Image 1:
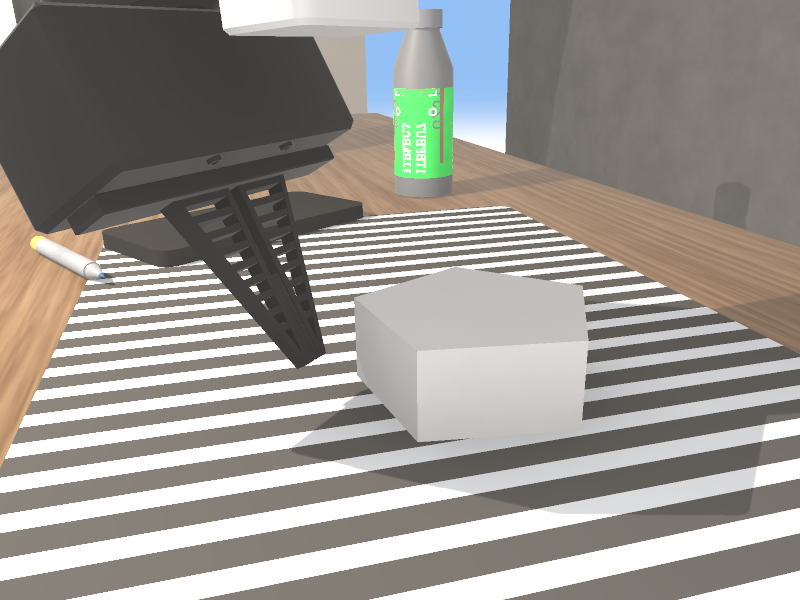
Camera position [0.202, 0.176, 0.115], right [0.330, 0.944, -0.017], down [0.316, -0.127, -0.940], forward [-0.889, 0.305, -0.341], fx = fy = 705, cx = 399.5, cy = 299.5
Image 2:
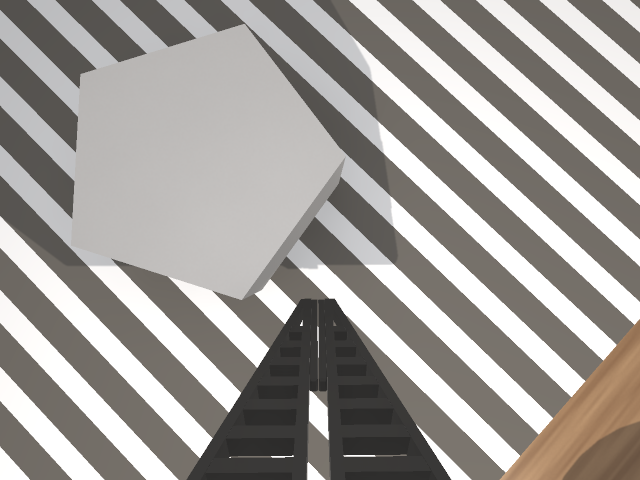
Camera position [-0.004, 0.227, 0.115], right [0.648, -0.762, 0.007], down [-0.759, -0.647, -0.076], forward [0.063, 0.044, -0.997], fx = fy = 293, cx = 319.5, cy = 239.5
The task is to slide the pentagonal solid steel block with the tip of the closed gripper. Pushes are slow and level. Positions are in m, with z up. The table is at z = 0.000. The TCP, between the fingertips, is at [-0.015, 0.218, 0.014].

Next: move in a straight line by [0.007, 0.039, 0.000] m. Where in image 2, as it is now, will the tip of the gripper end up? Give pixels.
[245, 213]

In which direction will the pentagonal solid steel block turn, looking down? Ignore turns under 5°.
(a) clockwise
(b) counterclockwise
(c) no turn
c

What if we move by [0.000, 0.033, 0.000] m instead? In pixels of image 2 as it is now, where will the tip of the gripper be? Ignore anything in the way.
[245, 241]

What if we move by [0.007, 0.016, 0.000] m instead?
[295, 257]
